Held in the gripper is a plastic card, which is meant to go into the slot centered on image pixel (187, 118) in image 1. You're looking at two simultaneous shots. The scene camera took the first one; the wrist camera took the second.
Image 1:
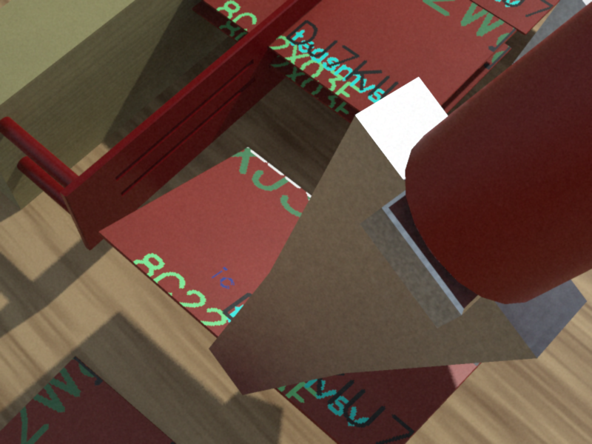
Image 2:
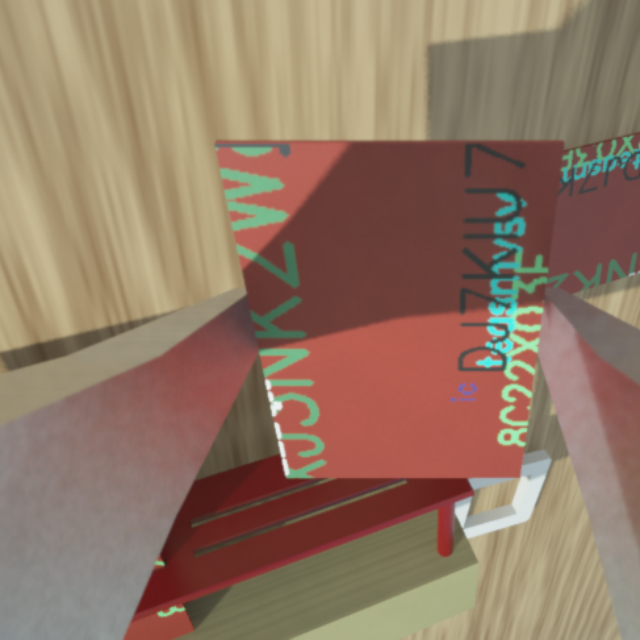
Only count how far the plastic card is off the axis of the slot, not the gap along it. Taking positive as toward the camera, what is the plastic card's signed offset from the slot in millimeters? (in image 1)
+20 mm

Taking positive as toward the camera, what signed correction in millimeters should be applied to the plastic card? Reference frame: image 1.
-20 mm
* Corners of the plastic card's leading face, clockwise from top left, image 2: (293, 475), (513, 475), (514, 478), (292, 478)

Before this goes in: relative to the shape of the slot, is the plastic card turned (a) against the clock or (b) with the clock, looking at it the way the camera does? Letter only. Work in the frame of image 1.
b

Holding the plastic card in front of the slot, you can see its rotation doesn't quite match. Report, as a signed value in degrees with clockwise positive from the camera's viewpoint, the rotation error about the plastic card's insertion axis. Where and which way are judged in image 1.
+22.0 degrees

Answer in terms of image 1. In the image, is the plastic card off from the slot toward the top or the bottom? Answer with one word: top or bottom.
bottom
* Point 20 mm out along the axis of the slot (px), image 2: (296, 467)
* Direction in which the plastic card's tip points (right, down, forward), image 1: [-0.74, -0.58, 0.33]
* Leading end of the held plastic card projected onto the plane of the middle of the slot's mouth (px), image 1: (121, 141)
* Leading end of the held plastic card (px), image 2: (403, 477)
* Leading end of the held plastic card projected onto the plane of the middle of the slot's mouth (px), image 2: (405, 528)
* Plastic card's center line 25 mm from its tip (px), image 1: (248, 244)
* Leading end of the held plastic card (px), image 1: (178, 187)
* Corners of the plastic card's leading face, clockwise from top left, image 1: (102, 228), (244, 148), (243, 151), (102, 231)
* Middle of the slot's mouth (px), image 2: (305, 514)
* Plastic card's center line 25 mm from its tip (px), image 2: (400, 404)
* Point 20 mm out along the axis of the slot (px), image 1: (237, 156)
